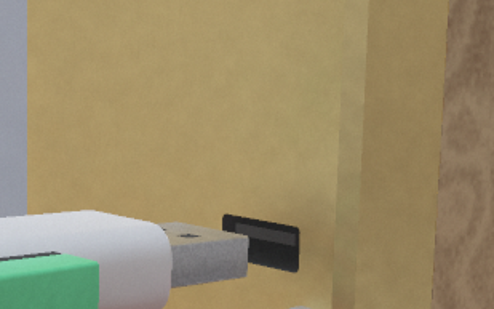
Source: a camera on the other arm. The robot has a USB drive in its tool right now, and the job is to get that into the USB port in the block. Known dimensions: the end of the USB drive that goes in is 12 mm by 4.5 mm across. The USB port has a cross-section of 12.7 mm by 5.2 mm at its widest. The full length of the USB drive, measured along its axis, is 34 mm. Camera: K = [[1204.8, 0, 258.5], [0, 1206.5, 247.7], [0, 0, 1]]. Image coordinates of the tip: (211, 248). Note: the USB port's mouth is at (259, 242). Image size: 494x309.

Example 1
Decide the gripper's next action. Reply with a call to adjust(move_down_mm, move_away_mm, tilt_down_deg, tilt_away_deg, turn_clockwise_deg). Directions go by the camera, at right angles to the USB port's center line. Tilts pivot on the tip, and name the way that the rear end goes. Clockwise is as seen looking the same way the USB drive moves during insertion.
adjust(0.0, 0.1, 0, 0, 0)
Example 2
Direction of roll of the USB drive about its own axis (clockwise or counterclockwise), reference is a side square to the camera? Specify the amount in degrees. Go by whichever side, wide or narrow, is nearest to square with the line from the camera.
Clockwise, 13 degrees
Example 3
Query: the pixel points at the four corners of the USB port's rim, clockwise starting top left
(222, 213), (300, 227), (298, 274), (221, 256)
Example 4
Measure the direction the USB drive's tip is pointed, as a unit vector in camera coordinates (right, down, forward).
[0.72, -0.09, 0.69]
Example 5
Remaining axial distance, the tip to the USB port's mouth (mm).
7.3 mm
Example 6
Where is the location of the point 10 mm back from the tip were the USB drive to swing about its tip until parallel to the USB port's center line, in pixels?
(139, 257)
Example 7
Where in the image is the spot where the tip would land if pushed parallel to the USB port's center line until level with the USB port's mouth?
(259, 242)
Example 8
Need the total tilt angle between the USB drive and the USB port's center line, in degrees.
0 degrees
